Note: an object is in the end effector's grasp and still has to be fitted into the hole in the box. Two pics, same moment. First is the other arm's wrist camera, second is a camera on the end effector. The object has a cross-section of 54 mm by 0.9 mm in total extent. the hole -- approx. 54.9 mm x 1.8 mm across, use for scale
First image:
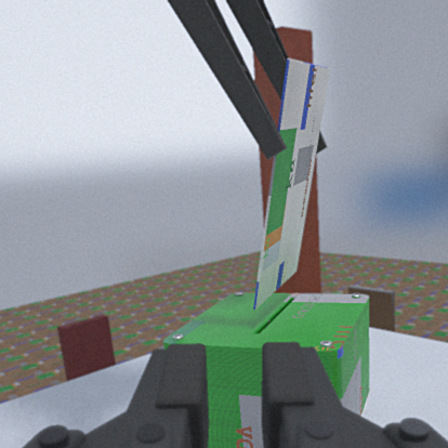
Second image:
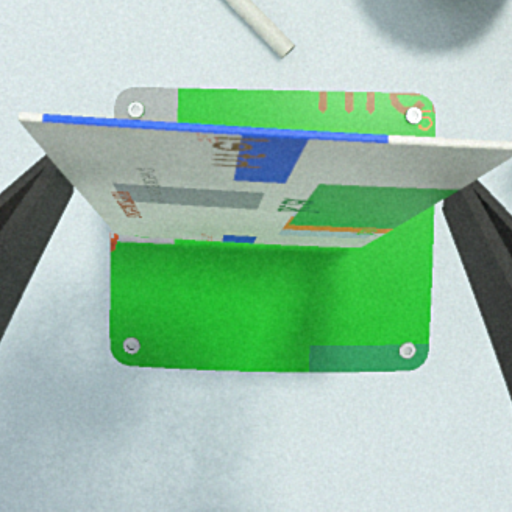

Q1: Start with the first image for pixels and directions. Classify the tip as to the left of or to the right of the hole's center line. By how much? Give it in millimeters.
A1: 0 mm
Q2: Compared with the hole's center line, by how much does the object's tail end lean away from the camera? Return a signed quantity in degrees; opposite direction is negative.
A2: -8
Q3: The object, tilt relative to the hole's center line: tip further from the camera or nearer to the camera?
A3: Further
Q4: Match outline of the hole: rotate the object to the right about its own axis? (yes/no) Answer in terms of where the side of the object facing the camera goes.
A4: Yes
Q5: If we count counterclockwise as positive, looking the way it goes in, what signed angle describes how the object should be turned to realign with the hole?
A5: 2°
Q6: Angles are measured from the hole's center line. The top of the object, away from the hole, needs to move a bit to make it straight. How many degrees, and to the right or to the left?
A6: 11° to the left
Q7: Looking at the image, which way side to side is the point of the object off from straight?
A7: Left
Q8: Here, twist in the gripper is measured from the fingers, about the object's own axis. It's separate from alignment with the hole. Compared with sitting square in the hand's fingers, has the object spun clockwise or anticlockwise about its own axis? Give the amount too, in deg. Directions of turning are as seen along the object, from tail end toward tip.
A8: 0°
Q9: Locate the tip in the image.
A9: (276, 288)
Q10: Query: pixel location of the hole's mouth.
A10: (277, 313)
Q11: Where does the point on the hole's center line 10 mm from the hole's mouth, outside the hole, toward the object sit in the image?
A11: (275, 290)
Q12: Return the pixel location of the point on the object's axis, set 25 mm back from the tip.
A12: (285, 231)
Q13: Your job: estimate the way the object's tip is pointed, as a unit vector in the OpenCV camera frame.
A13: [-0.12, 0.90, 0.42]
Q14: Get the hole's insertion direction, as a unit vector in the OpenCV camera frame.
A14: [0.07, 0.95, 0.29]
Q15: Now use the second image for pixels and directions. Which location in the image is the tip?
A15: (239, 240)
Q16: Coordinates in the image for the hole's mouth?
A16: (253, 234)
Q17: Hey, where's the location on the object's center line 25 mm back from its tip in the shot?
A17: (245, 223)
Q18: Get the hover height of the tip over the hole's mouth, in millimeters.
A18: 10 mm
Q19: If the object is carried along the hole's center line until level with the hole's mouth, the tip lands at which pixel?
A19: (240, 236)
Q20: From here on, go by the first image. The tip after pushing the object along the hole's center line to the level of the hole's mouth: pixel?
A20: (278, 311)
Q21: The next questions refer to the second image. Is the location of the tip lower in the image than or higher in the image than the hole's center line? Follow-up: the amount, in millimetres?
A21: 0 mm
